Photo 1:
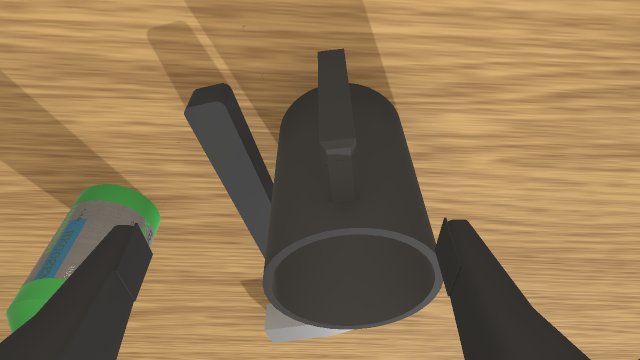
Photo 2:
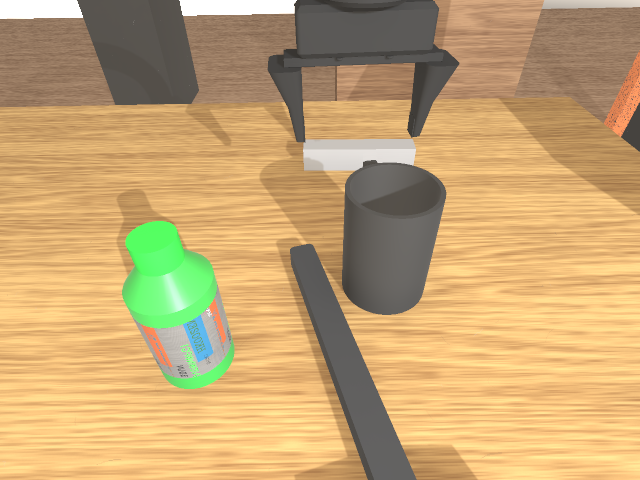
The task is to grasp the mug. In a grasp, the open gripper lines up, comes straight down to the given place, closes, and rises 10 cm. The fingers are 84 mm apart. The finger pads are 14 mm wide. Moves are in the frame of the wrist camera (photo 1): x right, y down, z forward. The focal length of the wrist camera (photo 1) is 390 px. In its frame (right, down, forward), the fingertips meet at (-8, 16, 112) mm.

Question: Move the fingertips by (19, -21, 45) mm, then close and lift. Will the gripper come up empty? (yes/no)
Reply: no

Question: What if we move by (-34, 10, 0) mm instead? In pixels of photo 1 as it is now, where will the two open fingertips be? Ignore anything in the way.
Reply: (28, 275) and (321, 270)

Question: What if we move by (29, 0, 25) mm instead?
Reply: (259, 228) and (499, 224)

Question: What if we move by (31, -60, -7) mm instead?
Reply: (251, 19) and (564, 14)
